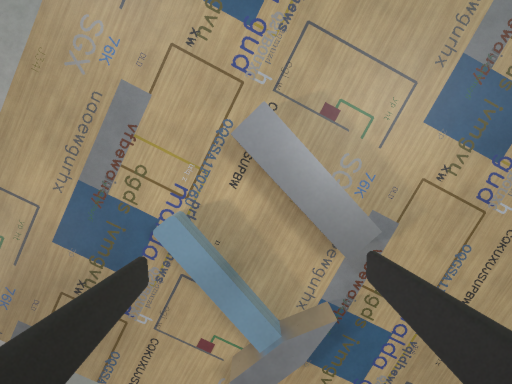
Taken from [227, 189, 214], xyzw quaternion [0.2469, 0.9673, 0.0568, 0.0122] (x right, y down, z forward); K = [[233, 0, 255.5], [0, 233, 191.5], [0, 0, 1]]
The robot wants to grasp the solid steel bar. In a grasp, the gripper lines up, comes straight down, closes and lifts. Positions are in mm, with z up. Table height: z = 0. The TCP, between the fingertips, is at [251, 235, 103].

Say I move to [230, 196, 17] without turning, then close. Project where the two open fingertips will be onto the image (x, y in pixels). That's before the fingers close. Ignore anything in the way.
[191, 175] and [320, 171]

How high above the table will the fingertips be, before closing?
17 mm

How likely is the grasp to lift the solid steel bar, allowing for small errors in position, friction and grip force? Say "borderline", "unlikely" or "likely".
unlikely

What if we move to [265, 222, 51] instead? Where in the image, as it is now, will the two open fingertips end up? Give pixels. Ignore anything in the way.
[154, 232] and [306, 228]

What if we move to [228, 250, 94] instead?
[207, 267] and [409, 262]

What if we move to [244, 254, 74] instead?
[194, 269] and [366, 265]

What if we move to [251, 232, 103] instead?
[145, 266] and [364, 260]

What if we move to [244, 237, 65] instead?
[185, 243] and [349, 239]

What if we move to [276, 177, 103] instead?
[40, 193] and [267, 188]
